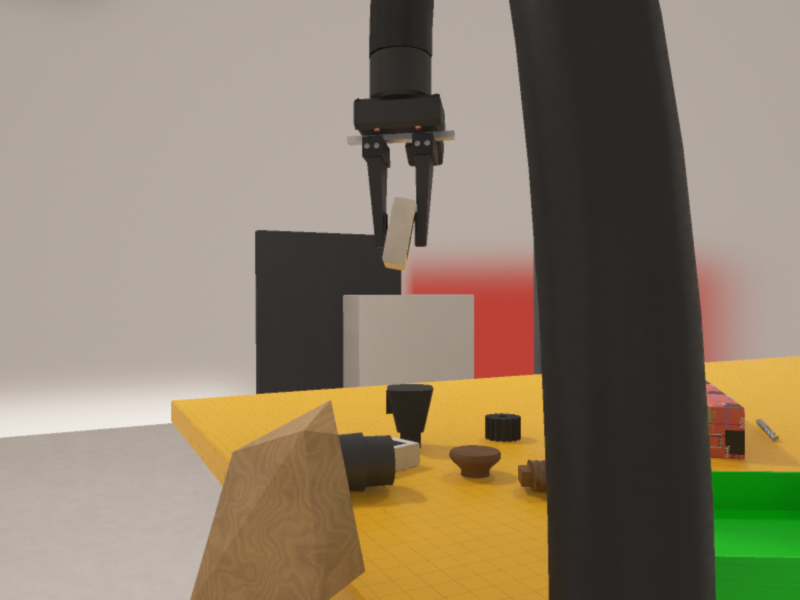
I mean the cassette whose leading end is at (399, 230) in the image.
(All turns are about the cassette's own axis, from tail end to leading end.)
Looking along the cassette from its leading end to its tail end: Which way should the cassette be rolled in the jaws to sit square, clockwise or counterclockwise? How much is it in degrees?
counterclockwise, 11°
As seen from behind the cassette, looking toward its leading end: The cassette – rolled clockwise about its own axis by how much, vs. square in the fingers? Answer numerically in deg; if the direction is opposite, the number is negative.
-11
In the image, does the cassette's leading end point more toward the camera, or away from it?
toward
